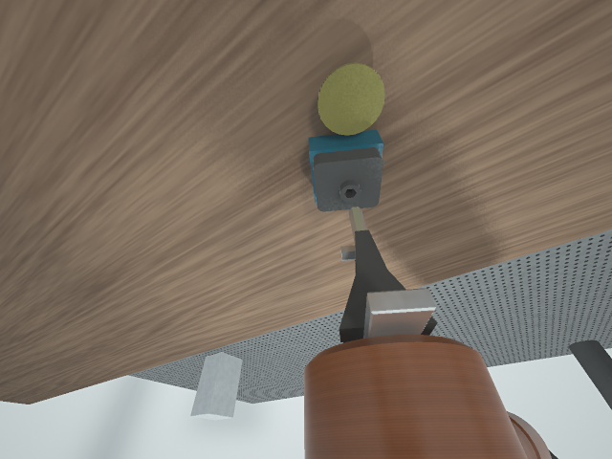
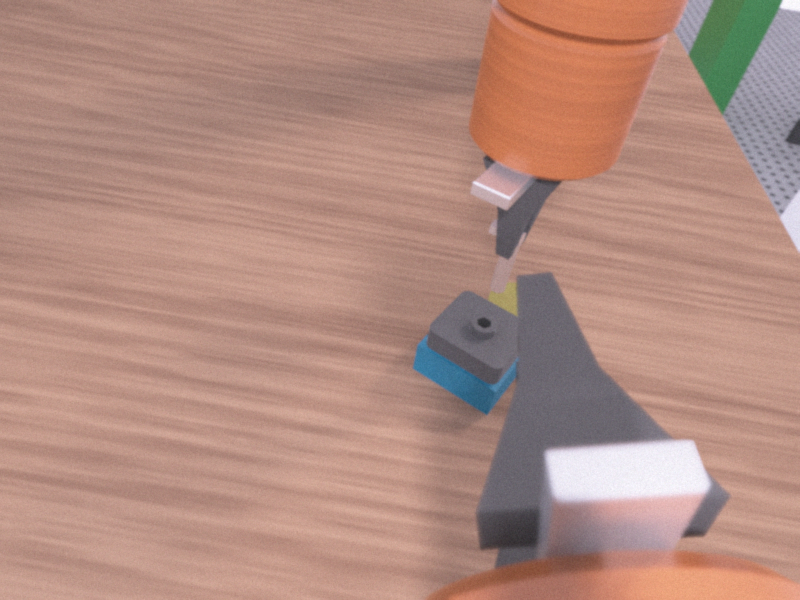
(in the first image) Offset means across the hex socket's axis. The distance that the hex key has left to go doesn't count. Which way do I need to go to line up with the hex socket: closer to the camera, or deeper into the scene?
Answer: Deeper into the scene.

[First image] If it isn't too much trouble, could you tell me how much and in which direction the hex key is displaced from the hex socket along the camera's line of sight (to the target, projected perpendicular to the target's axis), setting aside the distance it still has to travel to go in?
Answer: 4 mm toward the camera

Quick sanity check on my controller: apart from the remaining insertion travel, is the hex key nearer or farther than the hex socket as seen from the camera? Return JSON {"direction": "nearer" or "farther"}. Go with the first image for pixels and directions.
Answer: {"direction": "nearer"}
